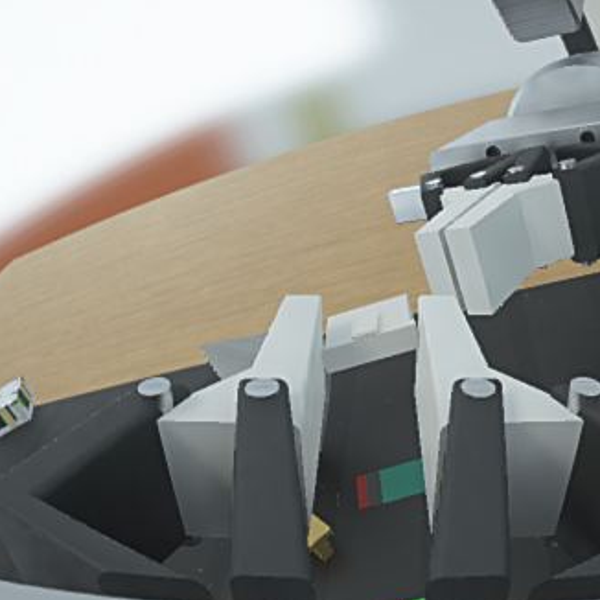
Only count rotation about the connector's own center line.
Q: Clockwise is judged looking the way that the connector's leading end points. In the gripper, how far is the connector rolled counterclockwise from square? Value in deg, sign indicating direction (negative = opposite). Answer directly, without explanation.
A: +18
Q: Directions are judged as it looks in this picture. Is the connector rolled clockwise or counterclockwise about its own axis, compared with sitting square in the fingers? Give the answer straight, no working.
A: counterclockwise
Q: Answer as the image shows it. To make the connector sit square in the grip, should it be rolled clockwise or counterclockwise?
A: clockwise
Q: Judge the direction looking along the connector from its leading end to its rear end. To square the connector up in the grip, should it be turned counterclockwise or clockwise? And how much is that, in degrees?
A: 18 deg counterclockwise
